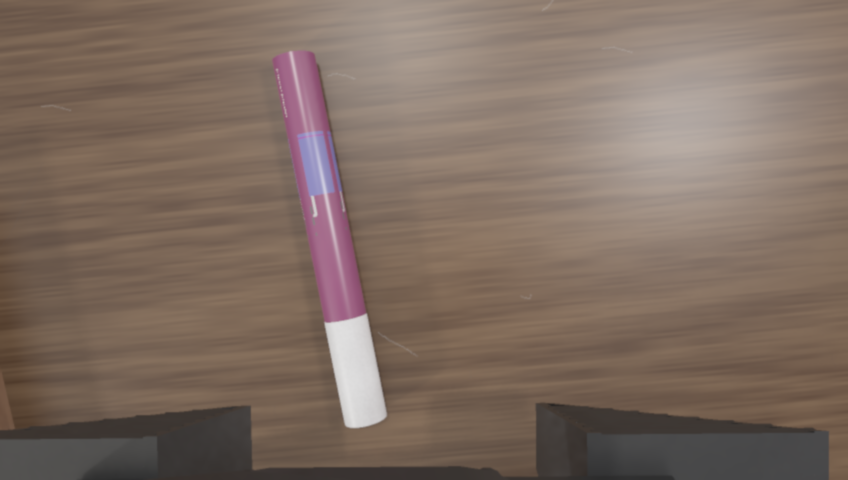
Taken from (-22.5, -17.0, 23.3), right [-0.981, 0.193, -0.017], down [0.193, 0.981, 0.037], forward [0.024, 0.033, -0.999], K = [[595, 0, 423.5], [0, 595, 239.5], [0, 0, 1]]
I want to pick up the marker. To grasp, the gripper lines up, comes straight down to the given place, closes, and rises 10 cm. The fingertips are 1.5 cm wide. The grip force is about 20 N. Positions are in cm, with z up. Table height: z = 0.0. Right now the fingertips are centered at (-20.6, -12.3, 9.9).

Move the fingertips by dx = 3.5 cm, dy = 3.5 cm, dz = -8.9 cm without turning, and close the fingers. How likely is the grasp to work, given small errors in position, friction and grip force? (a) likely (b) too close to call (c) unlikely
c

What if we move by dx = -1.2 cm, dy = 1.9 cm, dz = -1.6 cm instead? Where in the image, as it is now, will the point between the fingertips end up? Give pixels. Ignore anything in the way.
(458, 476)

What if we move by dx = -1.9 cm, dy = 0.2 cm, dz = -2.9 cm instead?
(468, 392)

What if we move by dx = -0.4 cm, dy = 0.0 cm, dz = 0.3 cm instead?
(409, 438)
